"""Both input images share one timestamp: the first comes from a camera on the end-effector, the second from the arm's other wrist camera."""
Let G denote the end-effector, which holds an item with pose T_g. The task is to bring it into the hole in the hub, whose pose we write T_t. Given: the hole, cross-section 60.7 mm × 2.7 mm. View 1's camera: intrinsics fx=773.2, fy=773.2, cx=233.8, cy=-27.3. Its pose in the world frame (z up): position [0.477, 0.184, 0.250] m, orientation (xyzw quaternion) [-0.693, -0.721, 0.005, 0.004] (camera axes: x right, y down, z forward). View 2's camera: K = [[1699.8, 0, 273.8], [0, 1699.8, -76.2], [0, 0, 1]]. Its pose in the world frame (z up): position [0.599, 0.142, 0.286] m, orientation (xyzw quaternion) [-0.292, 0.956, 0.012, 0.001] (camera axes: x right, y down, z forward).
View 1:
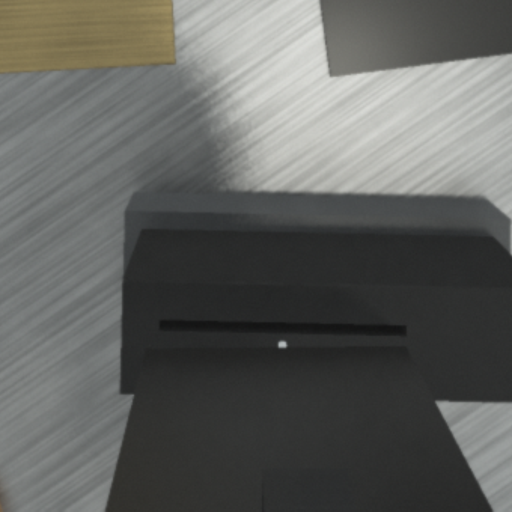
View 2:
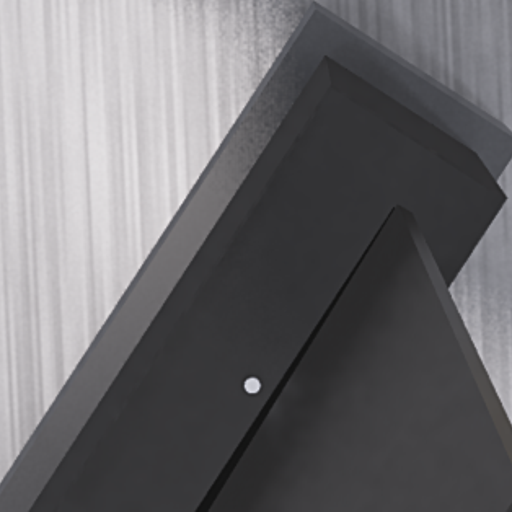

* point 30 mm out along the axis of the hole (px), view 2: x=276, y=479
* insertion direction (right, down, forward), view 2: [0.01, -0.02, 1.00]
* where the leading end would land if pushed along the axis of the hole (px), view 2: x=281, y=384
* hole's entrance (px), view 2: x=278, y=401

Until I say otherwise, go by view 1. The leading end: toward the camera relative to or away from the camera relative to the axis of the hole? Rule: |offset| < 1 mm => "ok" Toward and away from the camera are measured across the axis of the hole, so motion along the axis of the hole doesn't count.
ok
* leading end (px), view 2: x=281, y=408
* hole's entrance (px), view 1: x=282, y=328

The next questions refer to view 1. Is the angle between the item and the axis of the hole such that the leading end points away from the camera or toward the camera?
away

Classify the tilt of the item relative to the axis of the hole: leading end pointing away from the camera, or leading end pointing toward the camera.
away
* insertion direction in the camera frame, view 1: [0.00, 0.01, 1.00]
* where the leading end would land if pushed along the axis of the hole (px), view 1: x=273, y=331
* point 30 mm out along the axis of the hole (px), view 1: x=291, y=393
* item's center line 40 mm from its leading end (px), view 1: x=289, y=449
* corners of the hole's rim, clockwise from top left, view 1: x=158, y=319, x=406, y=325, x=406, y=336, x=158, y=330

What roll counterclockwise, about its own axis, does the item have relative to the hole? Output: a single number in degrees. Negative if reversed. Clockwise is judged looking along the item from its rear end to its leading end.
2
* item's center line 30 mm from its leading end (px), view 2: x=288, y=499
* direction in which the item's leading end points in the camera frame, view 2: [-0.02, -0.05, 1.00]
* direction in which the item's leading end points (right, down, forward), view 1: [-0.01, 0.05, 1.00]
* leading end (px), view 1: x=275, y=351

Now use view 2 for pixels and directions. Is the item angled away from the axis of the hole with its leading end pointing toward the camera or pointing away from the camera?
toward

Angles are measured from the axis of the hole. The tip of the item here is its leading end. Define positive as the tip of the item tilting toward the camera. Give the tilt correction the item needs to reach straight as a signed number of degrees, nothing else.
-2
